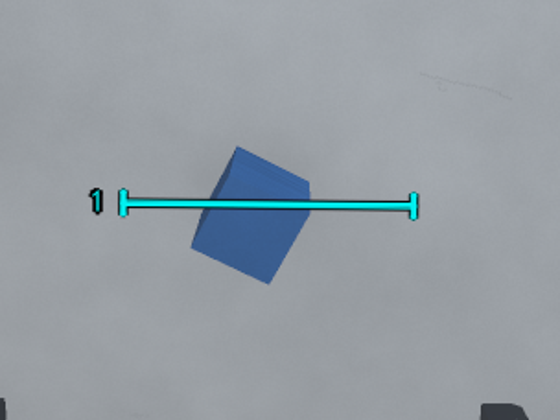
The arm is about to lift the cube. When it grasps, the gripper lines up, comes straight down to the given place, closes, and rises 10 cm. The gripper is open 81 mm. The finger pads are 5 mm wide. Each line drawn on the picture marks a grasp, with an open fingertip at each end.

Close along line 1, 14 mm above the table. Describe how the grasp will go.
It's held firmly, and lifts cleanly.
